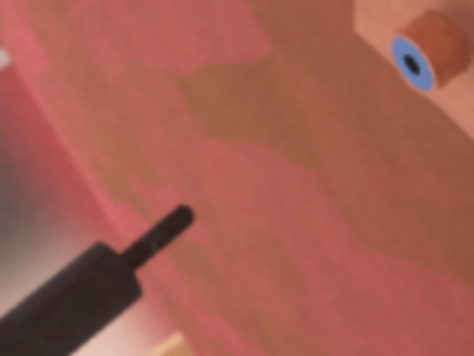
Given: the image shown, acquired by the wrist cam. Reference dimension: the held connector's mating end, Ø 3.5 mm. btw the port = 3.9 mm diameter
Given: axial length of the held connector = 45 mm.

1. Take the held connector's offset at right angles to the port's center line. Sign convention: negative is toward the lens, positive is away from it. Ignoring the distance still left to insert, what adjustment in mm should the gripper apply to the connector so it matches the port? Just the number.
-1.9
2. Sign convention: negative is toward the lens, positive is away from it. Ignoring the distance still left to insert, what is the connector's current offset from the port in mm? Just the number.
1.9
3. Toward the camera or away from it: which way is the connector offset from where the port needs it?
Away
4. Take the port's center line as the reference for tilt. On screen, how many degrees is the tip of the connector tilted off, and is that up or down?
5°, up
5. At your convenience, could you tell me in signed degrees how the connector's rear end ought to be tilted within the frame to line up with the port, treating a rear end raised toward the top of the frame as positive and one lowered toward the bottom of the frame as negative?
+5°
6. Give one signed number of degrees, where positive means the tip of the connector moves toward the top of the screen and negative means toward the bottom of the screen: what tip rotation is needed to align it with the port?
-5
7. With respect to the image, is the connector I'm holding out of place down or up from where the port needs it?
up
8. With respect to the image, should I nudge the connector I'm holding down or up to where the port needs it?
down
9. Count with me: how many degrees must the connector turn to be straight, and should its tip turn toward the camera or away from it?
13 degrees, toward the camera.
